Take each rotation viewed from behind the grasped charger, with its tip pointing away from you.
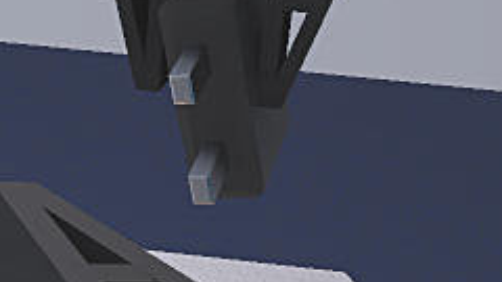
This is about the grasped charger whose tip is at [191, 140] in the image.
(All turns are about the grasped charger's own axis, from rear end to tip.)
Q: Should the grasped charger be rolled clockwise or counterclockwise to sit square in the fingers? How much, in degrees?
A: 13.5° counterclockwise
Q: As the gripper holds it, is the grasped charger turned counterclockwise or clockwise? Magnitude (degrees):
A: 13.5° clockwise
